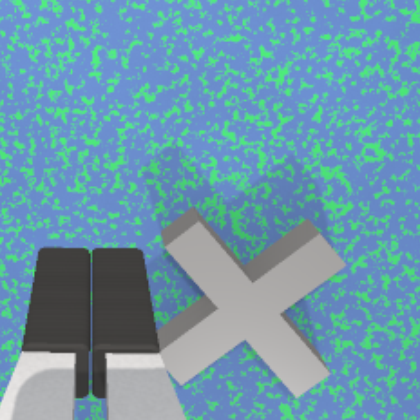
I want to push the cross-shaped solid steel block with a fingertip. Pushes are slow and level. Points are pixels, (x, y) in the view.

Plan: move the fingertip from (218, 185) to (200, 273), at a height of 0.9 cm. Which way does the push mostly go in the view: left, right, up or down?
down

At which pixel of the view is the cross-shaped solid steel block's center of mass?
(244, 301)

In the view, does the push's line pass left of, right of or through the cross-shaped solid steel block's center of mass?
Left of it

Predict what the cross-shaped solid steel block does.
It slides, and turns counterclockwise by about 25° (seen from above).
